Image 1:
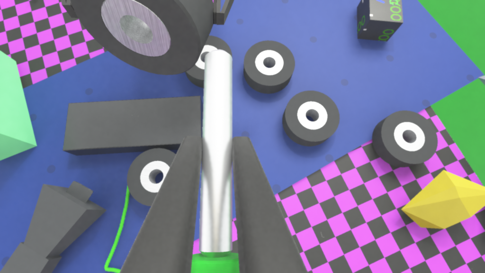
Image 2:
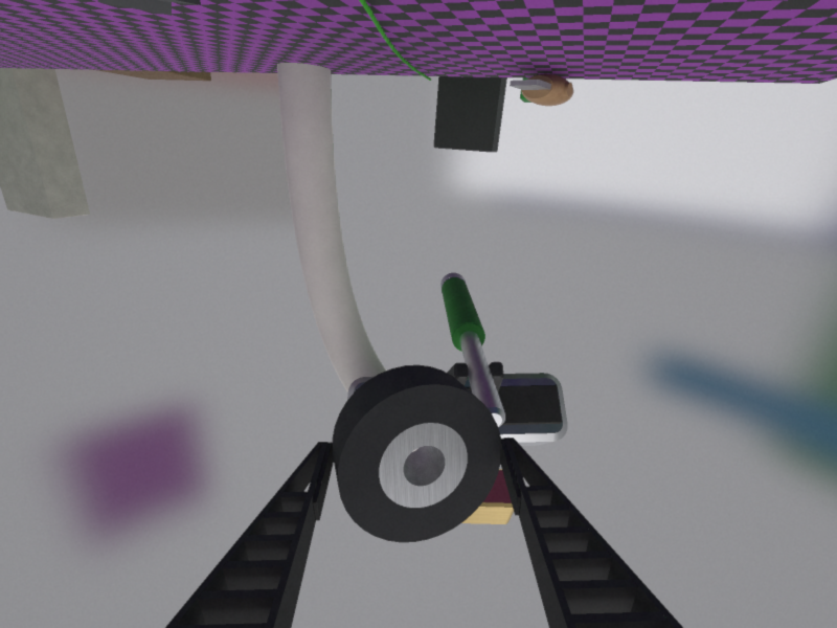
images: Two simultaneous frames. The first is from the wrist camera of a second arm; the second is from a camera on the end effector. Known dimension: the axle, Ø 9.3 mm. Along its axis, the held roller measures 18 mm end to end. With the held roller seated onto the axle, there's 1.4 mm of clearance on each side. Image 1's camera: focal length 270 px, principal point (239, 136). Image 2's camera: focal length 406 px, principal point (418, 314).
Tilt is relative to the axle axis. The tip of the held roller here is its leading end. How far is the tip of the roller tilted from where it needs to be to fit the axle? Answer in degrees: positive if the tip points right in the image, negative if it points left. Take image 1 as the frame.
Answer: -17.5°
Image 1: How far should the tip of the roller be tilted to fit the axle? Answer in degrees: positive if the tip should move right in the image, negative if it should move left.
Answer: +17.5°
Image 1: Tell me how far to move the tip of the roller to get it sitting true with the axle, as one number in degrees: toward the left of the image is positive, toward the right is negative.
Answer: -17.5°
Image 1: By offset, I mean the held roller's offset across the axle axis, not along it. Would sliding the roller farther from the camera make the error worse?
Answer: Yes
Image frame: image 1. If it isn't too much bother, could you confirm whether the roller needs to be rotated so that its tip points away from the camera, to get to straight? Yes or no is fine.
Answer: Yes
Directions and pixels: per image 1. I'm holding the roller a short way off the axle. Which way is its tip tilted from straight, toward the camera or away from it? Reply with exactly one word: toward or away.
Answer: toward
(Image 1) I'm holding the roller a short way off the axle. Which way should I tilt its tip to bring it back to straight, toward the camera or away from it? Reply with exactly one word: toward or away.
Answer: away
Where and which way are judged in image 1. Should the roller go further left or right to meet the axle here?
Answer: right
